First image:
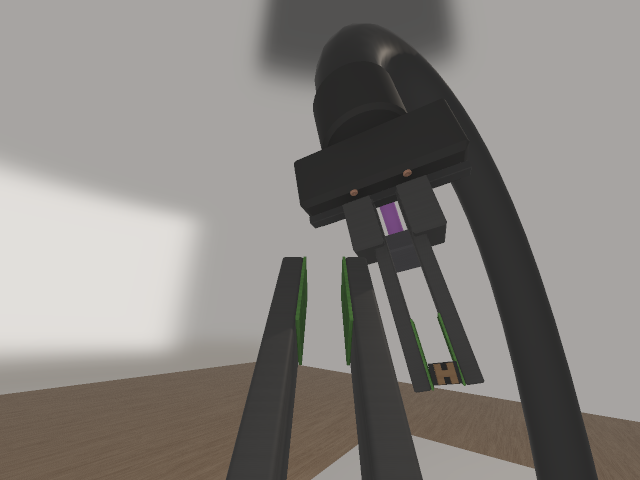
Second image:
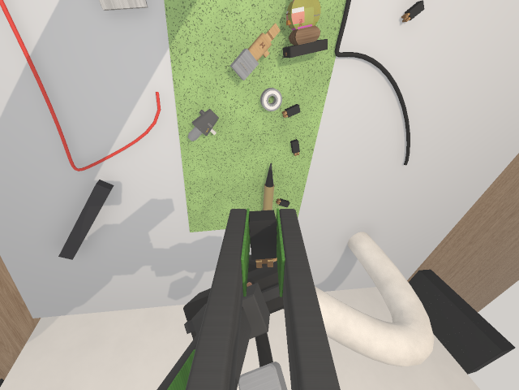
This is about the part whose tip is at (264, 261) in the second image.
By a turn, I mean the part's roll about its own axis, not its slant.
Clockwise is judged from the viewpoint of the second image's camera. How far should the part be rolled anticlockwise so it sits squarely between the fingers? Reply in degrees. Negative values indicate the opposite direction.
-4

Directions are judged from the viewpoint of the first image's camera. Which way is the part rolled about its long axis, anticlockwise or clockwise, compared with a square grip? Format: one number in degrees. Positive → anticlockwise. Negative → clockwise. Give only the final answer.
-4

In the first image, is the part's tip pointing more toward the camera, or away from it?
Toward

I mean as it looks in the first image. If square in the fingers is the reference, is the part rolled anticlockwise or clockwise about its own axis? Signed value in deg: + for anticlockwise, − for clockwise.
-4

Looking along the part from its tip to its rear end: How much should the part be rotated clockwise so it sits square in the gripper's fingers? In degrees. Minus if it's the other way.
-4
